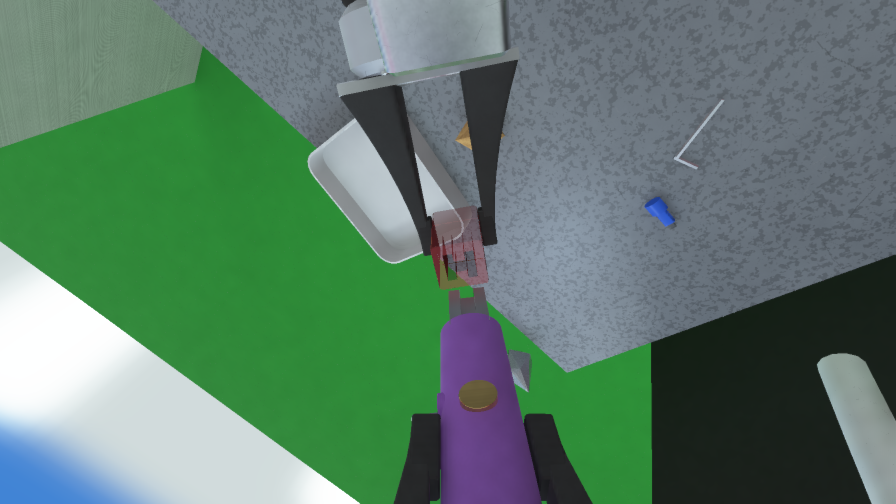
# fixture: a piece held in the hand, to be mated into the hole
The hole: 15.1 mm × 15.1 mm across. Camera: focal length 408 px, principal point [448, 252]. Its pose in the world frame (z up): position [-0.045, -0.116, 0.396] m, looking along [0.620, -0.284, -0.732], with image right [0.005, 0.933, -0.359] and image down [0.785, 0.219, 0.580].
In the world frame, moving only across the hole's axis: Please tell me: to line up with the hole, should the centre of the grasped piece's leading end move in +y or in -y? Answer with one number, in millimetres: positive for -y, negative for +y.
2
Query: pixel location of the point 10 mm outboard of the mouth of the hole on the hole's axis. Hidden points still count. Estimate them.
[461, 277]
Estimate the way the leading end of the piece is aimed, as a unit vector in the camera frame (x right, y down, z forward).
[-0.02, -0.42, 0.91]
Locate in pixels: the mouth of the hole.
[460, 266]
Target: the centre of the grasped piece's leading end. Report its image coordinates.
[467, 303]
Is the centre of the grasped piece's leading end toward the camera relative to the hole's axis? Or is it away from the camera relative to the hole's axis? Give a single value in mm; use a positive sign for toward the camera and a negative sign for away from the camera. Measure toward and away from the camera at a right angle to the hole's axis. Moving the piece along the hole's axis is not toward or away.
0
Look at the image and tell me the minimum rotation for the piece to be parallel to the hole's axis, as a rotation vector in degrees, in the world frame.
[1, 6, -2]
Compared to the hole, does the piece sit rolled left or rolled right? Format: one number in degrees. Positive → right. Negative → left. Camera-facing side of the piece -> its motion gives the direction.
4
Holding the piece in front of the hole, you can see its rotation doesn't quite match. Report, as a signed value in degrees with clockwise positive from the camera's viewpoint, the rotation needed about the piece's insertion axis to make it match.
-4 degrees
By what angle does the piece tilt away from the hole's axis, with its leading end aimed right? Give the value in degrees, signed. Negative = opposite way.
-1
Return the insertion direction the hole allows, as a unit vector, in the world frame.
[0.13, -0.36, -0.92]
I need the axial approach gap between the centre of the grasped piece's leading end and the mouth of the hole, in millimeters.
30
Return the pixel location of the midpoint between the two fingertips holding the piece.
[481, 423]
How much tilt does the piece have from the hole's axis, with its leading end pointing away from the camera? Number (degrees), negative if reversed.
6
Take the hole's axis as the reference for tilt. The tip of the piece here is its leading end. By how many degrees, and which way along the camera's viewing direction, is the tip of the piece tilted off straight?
6° away from the camera
